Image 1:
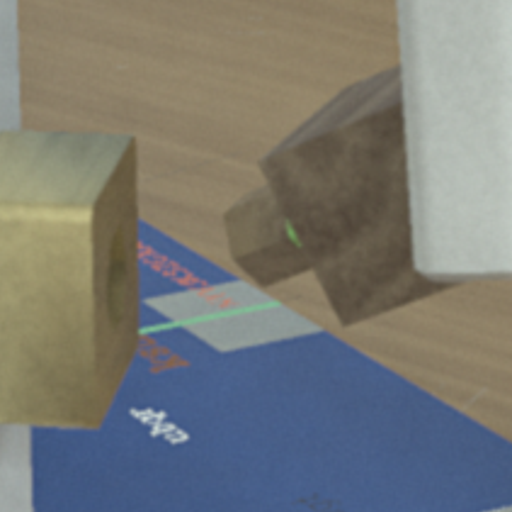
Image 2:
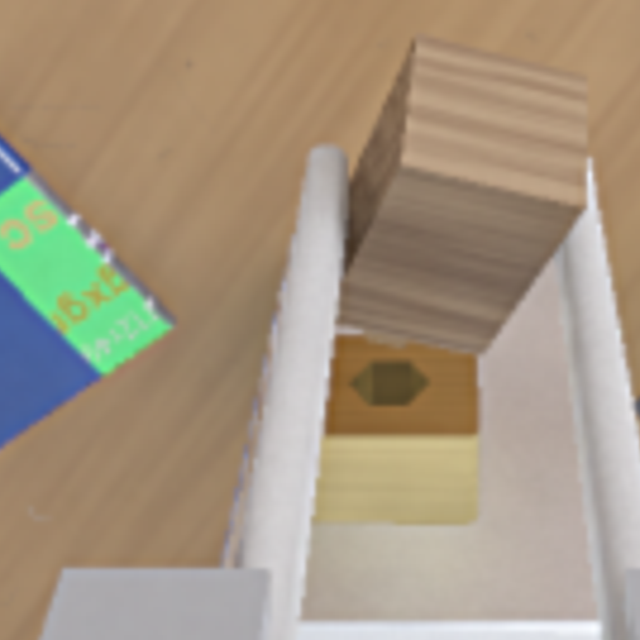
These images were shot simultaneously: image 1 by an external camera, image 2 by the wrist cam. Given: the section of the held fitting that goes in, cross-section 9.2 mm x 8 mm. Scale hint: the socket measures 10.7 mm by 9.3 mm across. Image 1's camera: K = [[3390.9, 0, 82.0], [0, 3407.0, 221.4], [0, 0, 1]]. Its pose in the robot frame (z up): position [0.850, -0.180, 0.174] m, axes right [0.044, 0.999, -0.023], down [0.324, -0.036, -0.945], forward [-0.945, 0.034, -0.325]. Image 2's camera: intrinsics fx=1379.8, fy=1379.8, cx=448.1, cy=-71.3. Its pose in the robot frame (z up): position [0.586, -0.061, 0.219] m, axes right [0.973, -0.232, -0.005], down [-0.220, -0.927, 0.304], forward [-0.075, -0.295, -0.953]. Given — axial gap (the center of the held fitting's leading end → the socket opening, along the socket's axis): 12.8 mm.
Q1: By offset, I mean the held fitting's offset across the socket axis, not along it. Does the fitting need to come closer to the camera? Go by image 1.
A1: No.
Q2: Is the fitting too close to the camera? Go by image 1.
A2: Yes.
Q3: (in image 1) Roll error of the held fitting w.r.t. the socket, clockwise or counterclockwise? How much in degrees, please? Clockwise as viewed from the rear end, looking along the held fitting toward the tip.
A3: 0°
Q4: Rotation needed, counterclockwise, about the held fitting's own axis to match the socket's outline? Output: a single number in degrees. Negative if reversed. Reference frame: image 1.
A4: 0
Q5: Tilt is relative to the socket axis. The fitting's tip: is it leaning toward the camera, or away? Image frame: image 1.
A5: away
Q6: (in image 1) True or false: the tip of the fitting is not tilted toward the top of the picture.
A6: True
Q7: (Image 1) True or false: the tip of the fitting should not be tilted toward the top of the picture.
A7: False
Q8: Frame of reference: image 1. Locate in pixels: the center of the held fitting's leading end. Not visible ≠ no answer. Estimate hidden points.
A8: (251,241)
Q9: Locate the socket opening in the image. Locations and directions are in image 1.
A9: (116,279)
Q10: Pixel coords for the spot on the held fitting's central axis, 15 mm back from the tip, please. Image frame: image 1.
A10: (382,189)
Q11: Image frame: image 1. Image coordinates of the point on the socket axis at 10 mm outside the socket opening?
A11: (222,283)
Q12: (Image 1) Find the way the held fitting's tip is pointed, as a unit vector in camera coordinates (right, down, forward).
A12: [-0.75, 0.31, 0.58]
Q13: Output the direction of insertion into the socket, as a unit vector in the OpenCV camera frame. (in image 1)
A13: [-0.98, -0.04, 0.19]
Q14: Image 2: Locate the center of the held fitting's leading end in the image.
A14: (387,316)
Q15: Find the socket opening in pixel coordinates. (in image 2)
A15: (389,382)
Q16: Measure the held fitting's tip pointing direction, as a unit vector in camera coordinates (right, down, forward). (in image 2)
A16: [-0.29, 0.65, 0.70]
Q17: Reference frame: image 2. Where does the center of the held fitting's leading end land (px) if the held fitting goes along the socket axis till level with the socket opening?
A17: (388,403)
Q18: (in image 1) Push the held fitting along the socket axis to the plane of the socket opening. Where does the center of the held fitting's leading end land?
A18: (115,235)
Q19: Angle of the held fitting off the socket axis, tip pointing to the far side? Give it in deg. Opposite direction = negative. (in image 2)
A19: 30
